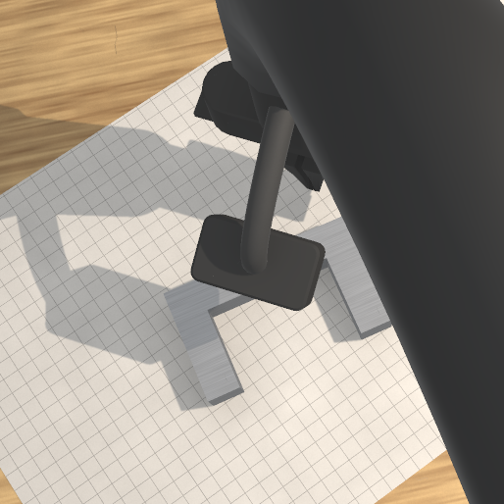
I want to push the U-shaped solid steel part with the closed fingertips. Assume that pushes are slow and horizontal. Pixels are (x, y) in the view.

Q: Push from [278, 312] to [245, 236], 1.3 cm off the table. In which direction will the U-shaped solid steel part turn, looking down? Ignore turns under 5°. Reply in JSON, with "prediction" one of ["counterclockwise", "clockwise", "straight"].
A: {"prediction": "straight"}
